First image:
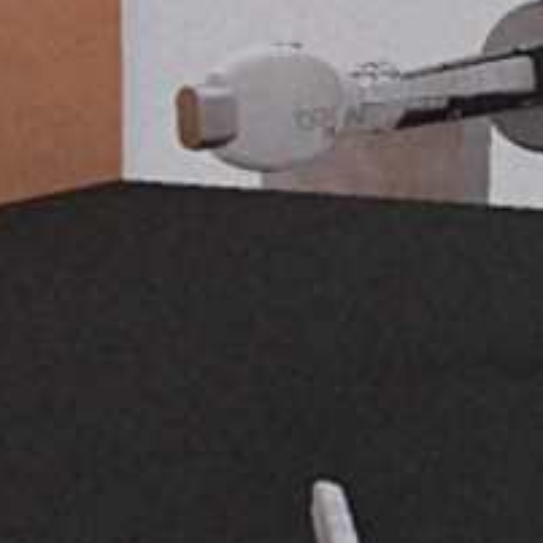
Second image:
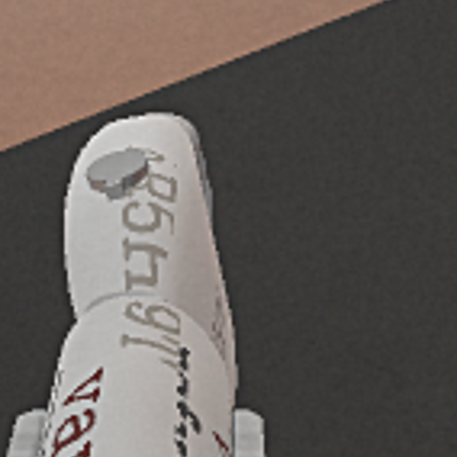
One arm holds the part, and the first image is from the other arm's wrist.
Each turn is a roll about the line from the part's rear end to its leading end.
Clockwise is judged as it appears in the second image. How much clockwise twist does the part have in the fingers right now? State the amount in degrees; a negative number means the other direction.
-11.3

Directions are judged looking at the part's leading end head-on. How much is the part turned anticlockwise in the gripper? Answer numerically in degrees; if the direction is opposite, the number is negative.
-11.3

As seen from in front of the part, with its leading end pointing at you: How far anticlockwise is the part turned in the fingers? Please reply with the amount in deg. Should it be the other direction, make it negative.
-11.3

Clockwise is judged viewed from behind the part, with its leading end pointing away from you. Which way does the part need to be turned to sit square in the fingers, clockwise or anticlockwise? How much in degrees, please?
11.3° clockwise
